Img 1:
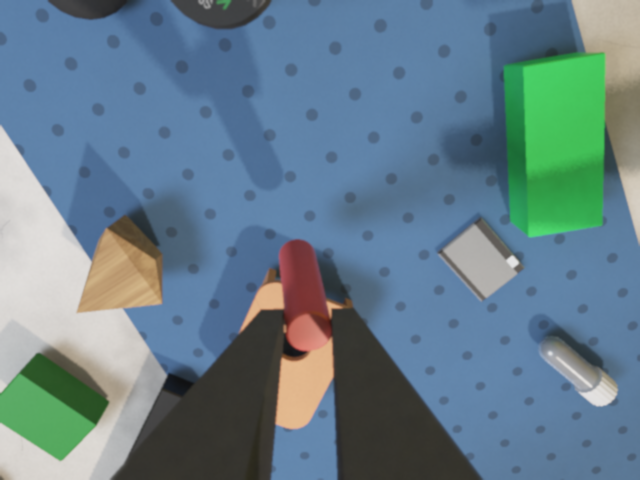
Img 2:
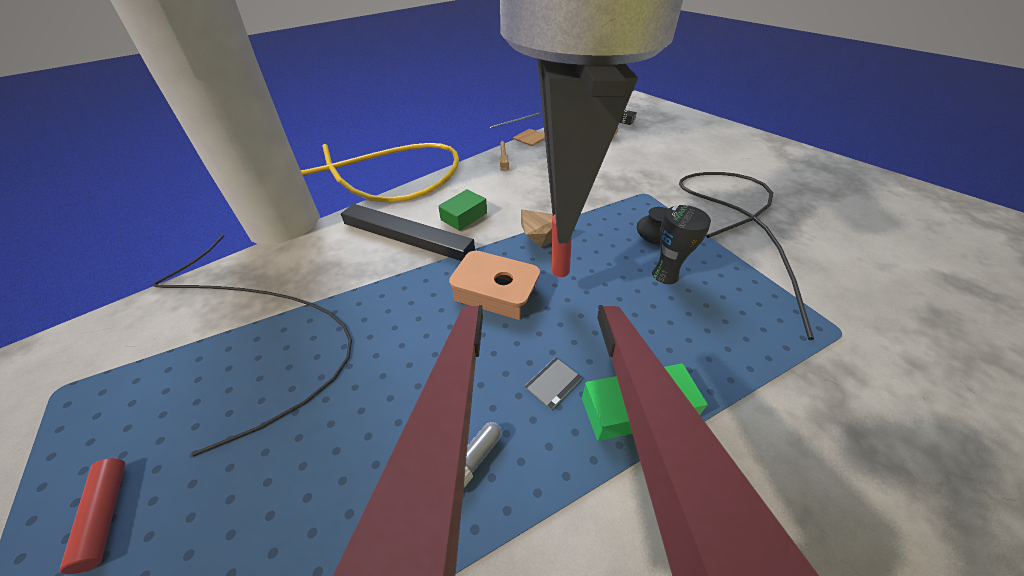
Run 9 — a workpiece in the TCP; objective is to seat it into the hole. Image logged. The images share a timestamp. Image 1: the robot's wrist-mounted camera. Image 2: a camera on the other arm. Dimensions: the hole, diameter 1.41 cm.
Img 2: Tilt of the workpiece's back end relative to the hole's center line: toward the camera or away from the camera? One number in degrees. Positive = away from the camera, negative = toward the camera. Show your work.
Leading end at (560, 271)
20 mm back along its center line: (561, 251)
If it were straight, that would be at (563, 249)
The difference has a component of 1.8 px toward the camera
At about 0.96 px/mm, that's 1.8 / 0.96 = 1.9 mm
Its back end leans asin(1.9 / 20) = 5° that way, so its leading end points away from the camera
Answer: -5

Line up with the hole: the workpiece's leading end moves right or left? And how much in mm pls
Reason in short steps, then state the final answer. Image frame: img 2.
Leading end at (560, 271), hole at (503, 278)
Gap along the axis ≈ 7.1 mm
Pushed straight in, it lands at (560, 278)
Its miss has a component of 56.4 px right
Scale that way ≈ 1.38 px/mm
Offset = 56.4 / 1.38 = 40.9 mm
Answer: Left, 40.9 mm

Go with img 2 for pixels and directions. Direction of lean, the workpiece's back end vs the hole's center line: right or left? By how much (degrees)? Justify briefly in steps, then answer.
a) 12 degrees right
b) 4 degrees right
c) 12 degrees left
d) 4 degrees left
Leading end at (560, 271)
20 mm back along its center line: (561, 251)
If it were straight, that would be at (563, 249)
The difference has a component of 2.1 px left
At about 1.49 px/mm, that's 2.1 / 1.49 = 1.4 mm
Its back end leans asin(1.4 / 20) = 4° that way, so its leading end points right
Answer: d
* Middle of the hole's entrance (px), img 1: (293, 346)
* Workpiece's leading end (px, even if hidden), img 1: (297, 254)
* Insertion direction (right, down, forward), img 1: [-0.02, -0.33, 0.94]
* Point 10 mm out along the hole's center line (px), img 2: (503, 268)
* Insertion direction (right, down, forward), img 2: [0.01, 0.69, 0.72]
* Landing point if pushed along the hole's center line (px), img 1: (297, 248)
